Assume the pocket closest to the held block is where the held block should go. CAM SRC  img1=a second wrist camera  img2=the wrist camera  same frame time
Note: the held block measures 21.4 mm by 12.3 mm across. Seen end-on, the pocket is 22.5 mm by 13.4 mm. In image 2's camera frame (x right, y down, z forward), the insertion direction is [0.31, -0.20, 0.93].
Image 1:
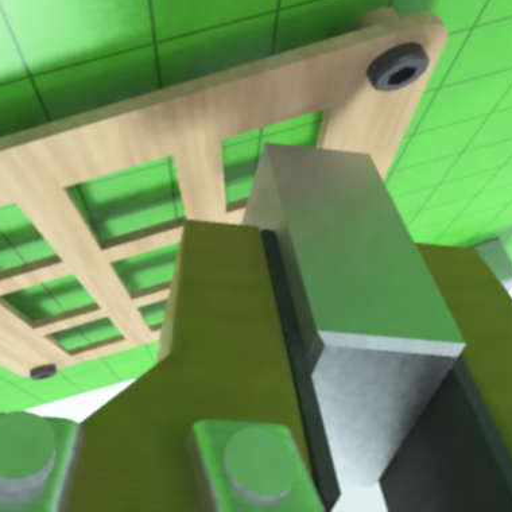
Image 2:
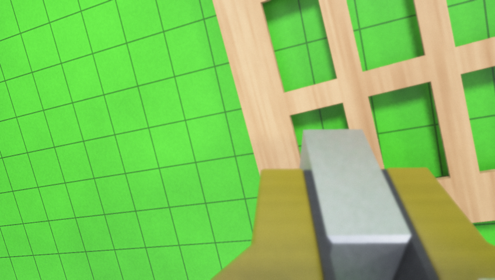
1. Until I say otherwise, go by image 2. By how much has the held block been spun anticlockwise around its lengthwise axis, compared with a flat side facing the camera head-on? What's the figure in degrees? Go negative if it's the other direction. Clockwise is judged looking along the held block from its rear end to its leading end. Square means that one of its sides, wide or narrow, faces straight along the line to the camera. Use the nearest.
-18
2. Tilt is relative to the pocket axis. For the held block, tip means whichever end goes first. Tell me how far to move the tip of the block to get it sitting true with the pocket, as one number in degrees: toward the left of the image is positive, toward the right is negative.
-16°
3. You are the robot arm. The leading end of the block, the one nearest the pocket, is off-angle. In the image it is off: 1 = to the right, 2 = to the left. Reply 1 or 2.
2
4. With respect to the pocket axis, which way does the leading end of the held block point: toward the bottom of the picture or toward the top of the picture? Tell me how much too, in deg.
24° up
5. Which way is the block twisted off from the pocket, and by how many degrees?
Clockwise, 19°
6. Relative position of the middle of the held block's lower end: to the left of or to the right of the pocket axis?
Right
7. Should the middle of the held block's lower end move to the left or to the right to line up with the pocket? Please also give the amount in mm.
1 mm left
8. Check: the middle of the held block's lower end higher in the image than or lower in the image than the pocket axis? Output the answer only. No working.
Lower
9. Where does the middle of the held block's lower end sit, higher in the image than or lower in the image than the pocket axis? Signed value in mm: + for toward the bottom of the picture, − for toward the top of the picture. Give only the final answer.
1
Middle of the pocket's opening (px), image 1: (272, 166)
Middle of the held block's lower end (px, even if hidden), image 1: (291, 216)
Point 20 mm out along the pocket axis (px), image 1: (330, 310)
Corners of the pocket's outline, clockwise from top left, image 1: (221, 140), (332, 106), (313, 187), (226, 213)
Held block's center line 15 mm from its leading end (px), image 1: (317, 306)
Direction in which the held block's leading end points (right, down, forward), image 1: [0.00, -0.59, 0.81]
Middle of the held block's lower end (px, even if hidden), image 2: (325, 166)
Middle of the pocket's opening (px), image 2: (326, 152)
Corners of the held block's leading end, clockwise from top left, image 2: (305, 130), (357, 130), (343, 197), (298, 197)
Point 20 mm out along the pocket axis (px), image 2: (315, 176)
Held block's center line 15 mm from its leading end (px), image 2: (339, 216)
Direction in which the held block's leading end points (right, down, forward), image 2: [0.00, -0.59, 0.81]
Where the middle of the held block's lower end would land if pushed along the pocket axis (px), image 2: (329, 157)
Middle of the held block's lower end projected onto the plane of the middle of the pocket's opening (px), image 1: (270, 162)
